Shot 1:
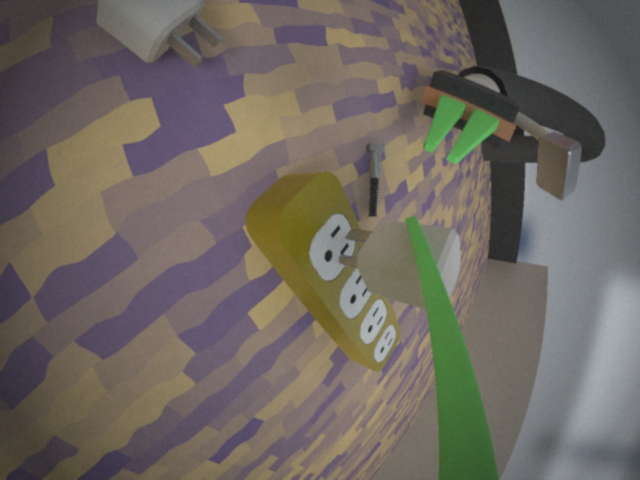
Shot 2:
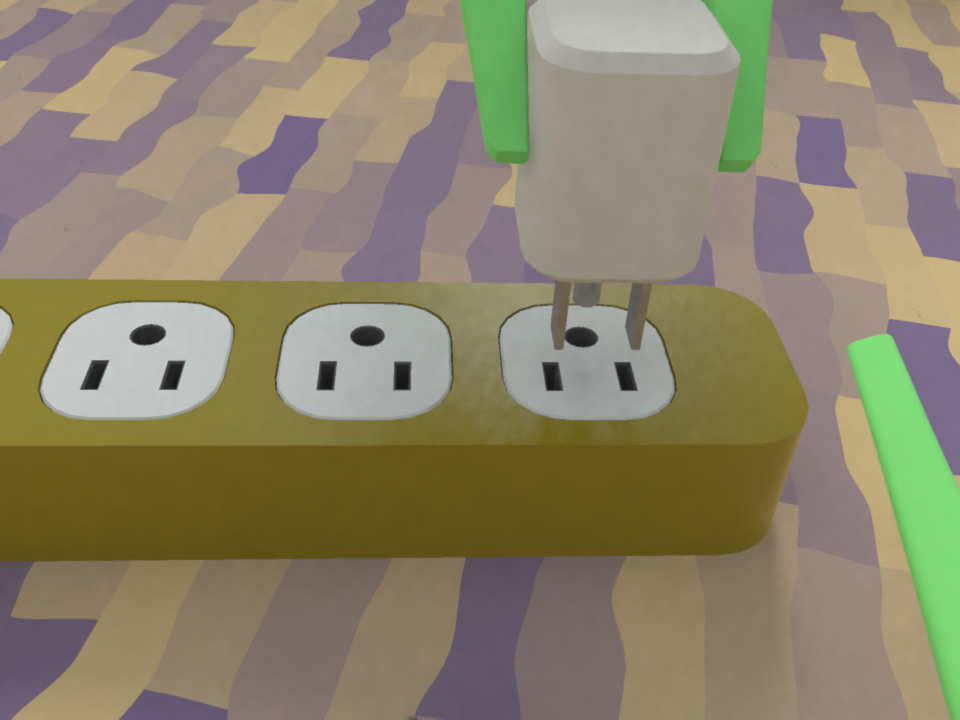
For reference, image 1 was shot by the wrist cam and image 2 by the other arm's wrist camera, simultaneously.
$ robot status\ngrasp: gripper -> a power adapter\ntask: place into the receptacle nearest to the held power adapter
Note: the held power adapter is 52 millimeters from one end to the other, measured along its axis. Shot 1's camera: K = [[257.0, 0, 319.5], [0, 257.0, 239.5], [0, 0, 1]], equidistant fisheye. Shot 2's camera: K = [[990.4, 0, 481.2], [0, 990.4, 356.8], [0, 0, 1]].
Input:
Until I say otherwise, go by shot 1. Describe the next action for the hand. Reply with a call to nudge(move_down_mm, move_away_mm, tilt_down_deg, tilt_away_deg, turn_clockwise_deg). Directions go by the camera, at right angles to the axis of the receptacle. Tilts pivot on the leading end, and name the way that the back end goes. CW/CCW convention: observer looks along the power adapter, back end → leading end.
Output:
nudge(0.0, 0.0, 0, 0, 0)
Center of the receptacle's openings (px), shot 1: [334, 247]
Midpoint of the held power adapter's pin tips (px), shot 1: [347, 250]
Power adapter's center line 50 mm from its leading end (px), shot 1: [447, 271]
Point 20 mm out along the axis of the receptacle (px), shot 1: [367, 254]
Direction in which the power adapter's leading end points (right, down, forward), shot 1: [-0.71, -0.14, 0.68]
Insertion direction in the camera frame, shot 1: [-0.72, -0.14, 0.68]
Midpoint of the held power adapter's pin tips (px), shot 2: [590, 321]
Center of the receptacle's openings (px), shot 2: [585, 357]
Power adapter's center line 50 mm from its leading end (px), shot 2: [630, 32]
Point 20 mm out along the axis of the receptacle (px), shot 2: [598, 261]
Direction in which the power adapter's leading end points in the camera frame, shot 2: [-0.04, 0.78, 0.62]
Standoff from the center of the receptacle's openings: 8 mm
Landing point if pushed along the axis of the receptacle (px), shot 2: [585, 357]
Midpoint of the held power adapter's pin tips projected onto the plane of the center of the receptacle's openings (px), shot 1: [334, 247]
